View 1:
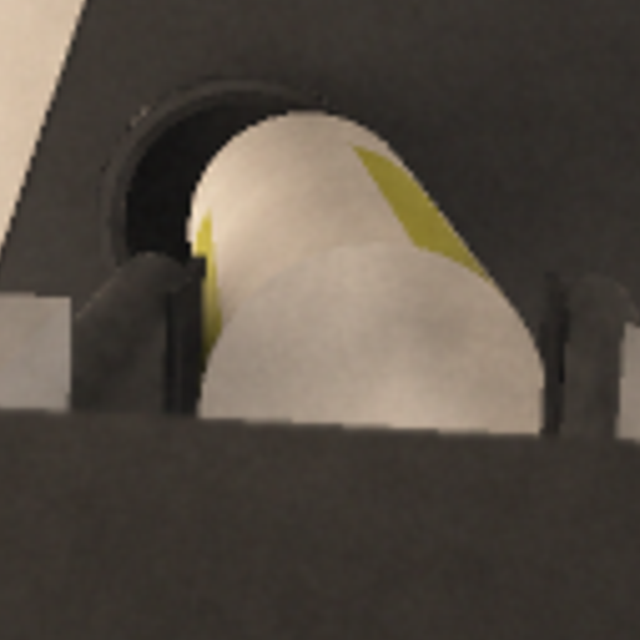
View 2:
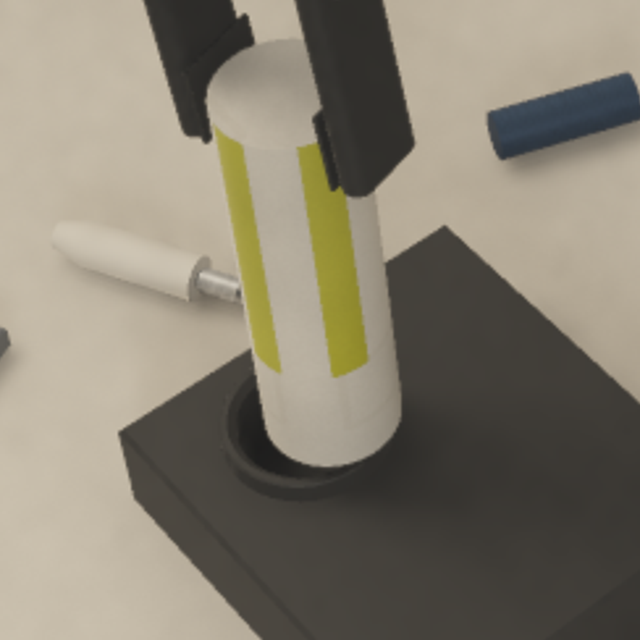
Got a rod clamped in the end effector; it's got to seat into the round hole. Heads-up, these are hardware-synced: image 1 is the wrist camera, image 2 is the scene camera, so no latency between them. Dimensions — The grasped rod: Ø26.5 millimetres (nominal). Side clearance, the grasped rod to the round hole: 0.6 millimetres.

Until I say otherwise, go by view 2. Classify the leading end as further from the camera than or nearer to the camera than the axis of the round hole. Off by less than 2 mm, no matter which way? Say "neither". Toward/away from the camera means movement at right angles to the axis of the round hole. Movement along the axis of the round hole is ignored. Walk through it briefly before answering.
Leading end at [333, 410], round hole at [305, 415]
Gap along the axis ≈ 5.6 mm
Pushed straight in, it lands at [336, 428]
Its miss has a component of 18.4 px nearer to the camera
Scale that way ≈ 4.06 px/mm
Offset = 18.4 / 4.06 = 4.5 mm
So: nearer

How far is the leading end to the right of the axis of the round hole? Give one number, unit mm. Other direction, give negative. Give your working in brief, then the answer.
Leading end at [333, 410], round hole at [305, 415]
Gap along the axis ≈ 5.6 mm
Pushed straight in, it lands at [336, 428]
Its miss has a component of 27.9 px to the right
Scale that way ≈ 5.19 px/mm
Offset = 27.9 / 5.19 = 5.4 mm
So: +5.4

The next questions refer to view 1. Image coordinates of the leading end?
[306, 229]

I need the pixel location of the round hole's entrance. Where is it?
[243, 223]

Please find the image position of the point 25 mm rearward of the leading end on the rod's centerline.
[320, 268]

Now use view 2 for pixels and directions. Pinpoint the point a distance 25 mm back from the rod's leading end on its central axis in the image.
[320, 328]

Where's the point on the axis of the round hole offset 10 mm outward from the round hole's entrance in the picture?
[300, 383]

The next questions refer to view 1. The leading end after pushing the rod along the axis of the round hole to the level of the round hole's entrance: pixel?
[303, 221]
